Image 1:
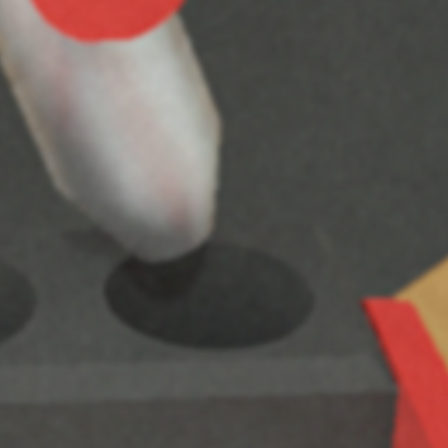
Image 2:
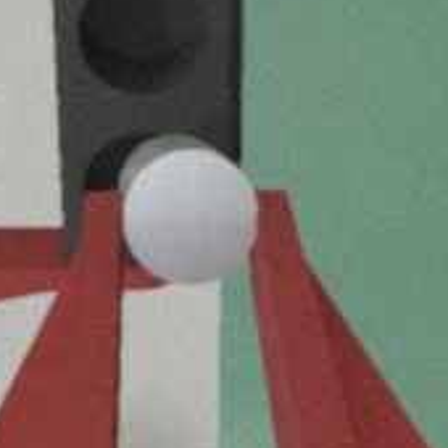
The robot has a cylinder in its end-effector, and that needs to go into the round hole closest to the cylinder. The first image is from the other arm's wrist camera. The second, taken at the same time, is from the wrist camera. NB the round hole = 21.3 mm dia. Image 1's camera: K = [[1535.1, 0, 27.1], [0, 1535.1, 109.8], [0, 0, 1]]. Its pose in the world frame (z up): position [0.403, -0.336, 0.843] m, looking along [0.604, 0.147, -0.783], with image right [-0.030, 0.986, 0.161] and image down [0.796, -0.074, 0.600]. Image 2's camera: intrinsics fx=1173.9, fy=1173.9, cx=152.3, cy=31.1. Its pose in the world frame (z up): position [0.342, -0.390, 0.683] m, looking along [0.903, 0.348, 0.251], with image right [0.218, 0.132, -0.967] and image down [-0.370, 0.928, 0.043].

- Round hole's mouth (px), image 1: (208, 292)
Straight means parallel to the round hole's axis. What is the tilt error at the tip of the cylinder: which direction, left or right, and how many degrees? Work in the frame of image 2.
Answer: Left, 3°
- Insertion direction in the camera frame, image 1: [0.01, 0.91, 0.41]
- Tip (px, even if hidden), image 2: (170, 183)
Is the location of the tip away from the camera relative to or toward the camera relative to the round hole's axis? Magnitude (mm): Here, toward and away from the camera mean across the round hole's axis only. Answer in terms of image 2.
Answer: 3.2 mm toward
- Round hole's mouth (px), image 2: (145, 188)
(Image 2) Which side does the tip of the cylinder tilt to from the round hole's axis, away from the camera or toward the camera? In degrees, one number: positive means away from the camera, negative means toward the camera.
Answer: 22
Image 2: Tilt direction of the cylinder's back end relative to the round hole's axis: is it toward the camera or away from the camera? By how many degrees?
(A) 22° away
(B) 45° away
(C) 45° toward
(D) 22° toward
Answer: D
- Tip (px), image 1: (172, 237)
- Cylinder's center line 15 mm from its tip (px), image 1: (120, 113)
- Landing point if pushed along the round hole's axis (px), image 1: (171, 273)
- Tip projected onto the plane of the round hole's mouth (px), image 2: (170, 171)
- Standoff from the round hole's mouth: 4.2 mm
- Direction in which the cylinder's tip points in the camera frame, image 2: [-0.05, 0.02, 1.00]
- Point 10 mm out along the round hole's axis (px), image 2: (145, 218)
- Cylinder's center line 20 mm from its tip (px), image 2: (179, 197)
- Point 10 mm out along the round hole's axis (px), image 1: (212, 205)
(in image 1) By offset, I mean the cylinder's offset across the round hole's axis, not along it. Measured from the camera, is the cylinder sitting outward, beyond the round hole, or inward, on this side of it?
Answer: Outward
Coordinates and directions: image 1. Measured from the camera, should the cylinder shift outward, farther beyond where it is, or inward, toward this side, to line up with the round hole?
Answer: Inward
